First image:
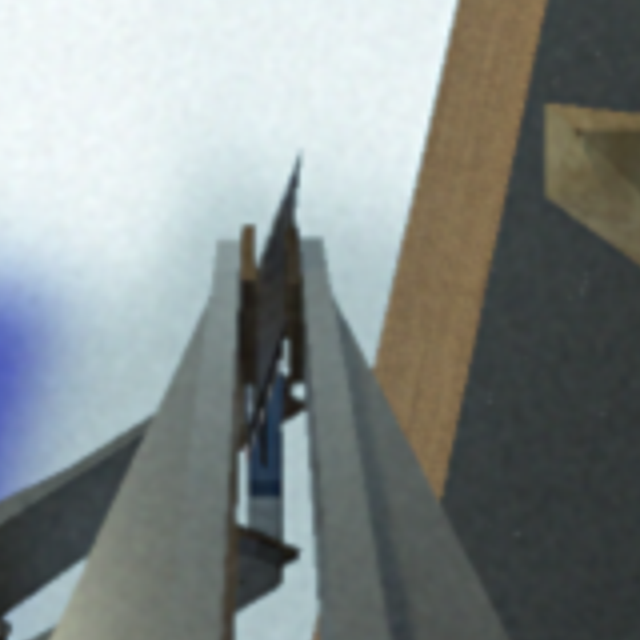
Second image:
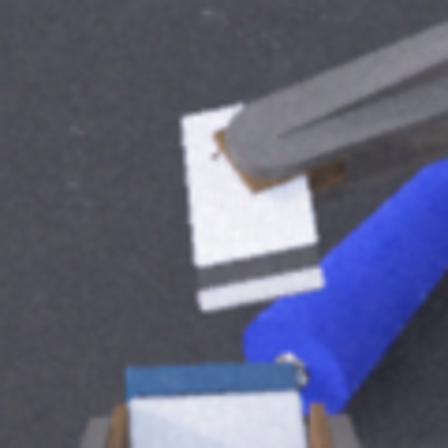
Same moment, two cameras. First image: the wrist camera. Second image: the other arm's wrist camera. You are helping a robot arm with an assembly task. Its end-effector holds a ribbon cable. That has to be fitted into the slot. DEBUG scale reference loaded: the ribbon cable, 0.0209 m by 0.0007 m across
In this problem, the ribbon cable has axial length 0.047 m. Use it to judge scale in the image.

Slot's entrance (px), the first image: (263, 414)
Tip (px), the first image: (264, 408)
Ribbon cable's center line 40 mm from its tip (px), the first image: (279, 232)
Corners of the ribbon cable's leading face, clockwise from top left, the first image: (278, 359), (282, 360), (248, 461), (244, 460)
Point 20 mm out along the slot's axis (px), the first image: (263, 337)
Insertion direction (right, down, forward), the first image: [-0.05, 0.74, 0.67]
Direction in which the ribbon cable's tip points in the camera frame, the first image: [-0.10, 0.73, 0.67]
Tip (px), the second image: (262, 299)
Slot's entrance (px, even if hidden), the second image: (210, 375)
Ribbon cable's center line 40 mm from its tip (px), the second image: (240, 133)
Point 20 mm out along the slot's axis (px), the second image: (199, 276)
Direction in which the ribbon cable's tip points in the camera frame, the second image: [0.12, 0.81, -0.57]
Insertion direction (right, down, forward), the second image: [0.13, 0.84, -0.53]
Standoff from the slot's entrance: 15 mm
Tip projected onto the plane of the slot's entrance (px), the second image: (272, 372)
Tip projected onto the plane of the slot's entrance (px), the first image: (264, 463)
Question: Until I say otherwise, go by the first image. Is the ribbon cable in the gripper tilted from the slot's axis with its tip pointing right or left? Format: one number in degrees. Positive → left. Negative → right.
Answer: 3
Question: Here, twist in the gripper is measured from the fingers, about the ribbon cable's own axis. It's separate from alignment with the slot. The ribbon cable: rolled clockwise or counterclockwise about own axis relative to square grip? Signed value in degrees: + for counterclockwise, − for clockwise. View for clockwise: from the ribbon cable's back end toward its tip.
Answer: -16
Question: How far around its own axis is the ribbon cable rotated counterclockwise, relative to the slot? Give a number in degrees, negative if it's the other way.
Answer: -16
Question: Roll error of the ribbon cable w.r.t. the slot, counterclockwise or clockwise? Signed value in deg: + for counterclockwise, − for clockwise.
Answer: -16
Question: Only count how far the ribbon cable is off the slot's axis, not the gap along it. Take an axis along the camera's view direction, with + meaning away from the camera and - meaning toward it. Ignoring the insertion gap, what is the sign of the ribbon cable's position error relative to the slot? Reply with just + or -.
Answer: -
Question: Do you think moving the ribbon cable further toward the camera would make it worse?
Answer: Yes
